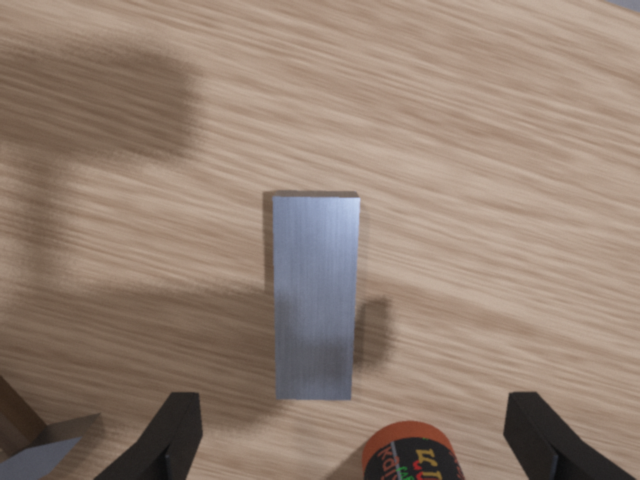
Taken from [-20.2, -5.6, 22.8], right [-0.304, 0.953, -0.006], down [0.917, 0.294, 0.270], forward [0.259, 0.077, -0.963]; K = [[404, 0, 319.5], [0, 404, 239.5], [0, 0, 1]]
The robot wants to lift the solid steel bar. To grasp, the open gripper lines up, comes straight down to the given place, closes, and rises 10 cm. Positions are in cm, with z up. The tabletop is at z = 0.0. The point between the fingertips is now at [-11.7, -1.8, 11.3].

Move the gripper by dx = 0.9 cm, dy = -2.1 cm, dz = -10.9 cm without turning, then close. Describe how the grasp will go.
It's held firmly, and lifts cleanly.

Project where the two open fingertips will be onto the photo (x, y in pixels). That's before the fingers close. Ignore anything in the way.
[215, 292] and [385, 291]

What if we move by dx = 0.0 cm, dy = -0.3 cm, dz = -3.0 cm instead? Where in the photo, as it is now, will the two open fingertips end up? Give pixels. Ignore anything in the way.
[215, 360] and [465, 360]

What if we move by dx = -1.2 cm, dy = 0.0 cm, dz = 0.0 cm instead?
[209, 383] and [521, 383]

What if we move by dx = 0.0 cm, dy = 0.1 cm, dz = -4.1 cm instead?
[229, 349] and [465, 349]

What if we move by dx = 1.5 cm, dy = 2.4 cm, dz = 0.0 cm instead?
[256, 466] and [548, 466]

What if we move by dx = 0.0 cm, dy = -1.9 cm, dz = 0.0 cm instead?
[144, 398] and [451, 398]

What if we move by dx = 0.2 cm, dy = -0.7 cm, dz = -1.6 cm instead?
[194, 383] and [466, 383]

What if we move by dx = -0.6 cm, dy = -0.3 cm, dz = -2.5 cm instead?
[216, 356] and [477, 355]
